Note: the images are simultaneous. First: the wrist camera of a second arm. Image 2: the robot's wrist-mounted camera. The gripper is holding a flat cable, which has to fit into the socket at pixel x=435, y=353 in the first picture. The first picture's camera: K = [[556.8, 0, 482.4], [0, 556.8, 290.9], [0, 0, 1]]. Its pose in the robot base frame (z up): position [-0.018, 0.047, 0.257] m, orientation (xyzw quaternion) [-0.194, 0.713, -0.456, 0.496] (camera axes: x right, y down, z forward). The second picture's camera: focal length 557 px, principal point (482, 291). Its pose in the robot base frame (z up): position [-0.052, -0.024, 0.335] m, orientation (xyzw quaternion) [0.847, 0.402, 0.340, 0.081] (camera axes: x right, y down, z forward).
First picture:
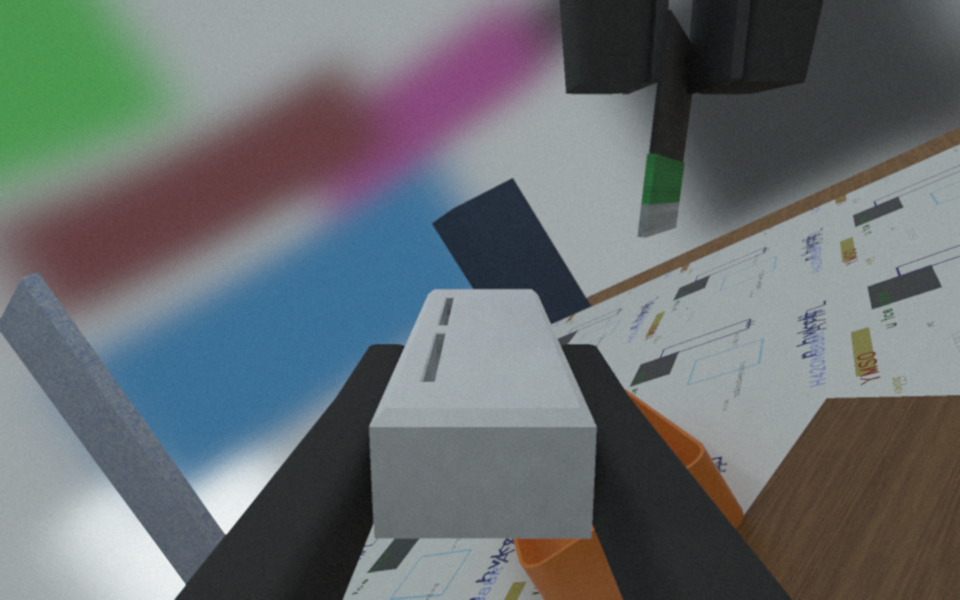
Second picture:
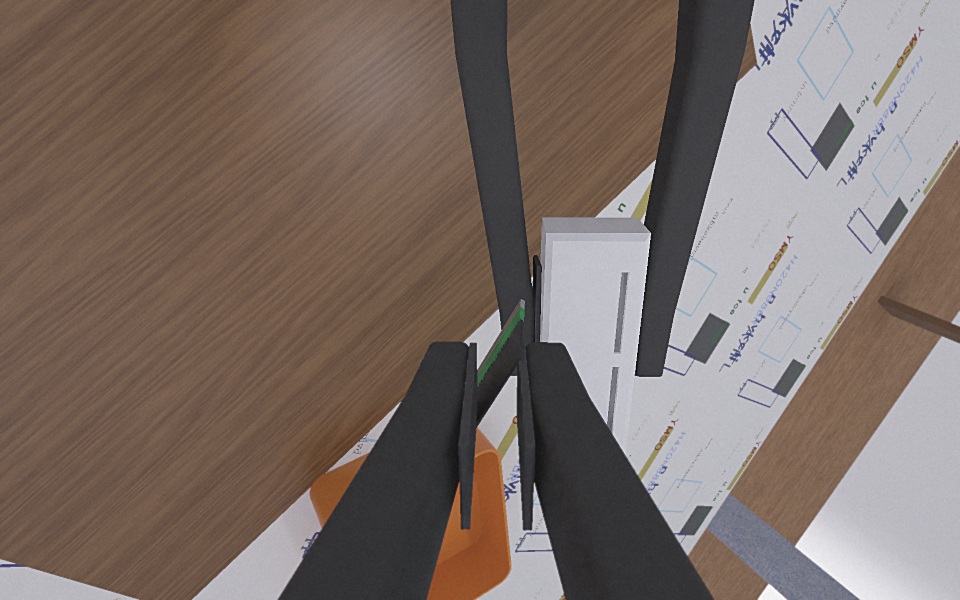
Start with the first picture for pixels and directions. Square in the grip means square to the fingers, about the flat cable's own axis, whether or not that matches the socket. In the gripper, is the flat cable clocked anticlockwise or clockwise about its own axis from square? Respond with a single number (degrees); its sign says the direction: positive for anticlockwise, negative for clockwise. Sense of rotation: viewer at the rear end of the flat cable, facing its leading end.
-28
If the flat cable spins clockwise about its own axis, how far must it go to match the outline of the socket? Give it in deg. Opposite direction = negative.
-28
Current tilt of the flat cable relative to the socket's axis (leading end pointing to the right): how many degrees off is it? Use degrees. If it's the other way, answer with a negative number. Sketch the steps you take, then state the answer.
Leading end at (659, 231)
20 mm back along its center line: (677, 81)
If it were straight, that would be at (669, 81)
The difference has a component of 9.2 px to the right
At about 7.77 px/mm, that's 9.2 / 7.77 = 1.2 mm
Its rear end leans asin(1.2 / 20) = 3° that way, so its leading end points to the left
So: -3
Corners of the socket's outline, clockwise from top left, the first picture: (436, 331), (445, 331), (434, 381), (422, 381)
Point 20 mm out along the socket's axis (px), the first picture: (433, 220)
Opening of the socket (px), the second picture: (621, 314)
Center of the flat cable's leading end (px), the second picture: (498, 338)
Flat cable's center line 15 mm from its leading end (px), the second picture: (494, 372)
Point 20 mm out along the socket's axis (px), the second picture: (638, 351)
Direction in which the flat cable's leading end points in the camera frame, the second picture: [0.09, -0.39, 0.92]
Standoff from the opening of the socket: 18.6 mm
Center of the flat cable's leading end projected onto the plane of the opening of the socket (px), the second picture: (498, 305)
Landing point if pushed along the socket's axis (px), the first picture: (650, 358)
